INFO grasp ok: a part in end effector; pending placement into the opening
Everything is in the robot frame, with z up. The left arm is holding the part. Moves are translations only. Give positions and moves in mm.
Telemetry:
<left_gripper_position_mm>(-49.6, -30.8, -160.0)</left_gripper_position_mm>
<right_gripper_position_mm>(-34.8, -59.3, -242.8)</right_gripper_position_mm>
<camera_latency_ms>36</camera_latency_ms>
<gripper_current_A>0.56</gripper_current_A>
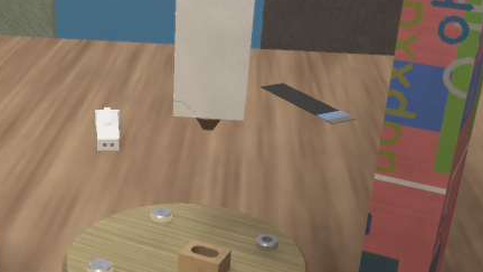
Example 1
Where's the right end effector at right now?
(-34.8, -59.3, -242.8)
